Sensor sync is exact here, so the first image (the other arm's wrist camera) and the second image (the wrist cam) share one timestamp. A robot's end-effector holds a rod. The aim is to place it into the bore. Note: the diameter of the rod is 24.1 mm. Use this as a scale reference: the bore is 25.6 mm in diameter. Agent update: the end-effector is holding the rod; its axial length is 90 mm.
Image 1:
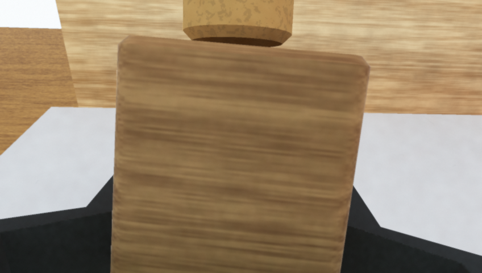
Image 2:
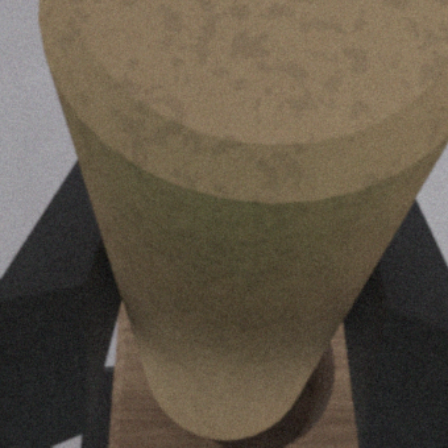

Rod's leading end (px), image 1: (237, 42)
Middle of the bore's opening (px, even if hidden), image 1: (255, 57)
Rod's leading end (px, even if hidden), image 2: (226, 356)
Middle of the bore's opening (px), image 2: (253, 363)
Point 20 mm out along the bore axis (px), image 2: (269, 332)
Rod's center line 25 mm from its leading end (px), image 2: (231, 311)
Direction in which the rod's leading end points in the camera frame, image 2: [-0.04, 0.47, 0.88]
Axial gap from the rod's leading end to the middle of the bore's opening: 0.29 cm
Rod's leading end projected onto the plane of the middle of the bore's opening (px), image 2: (224, 360)
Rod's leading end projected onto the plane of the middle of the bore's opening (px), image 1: (236, 56)
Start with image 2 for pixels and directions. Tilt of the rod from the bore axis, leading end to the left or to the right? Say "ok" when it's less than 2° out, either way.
Right
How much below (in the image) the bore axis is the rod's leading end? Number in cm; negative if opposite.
-0.04
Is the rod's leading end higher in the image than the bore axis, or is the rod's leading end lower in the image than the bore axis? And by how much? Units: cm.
0.04 cm higher
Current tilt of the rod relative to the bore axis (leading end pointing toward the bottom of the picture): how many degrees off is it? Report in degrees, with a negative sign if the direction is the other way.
0
